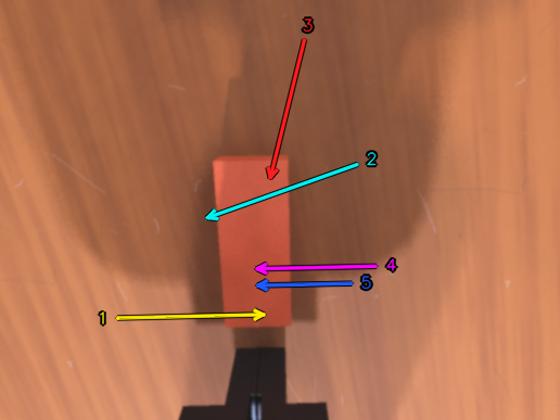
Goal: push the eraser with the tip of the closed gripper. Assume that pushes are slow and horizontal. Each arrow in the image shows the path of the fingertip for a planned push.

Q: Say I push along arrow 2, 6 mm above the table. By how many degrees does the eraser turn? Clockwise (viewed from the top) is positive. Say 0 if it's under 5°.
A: -54
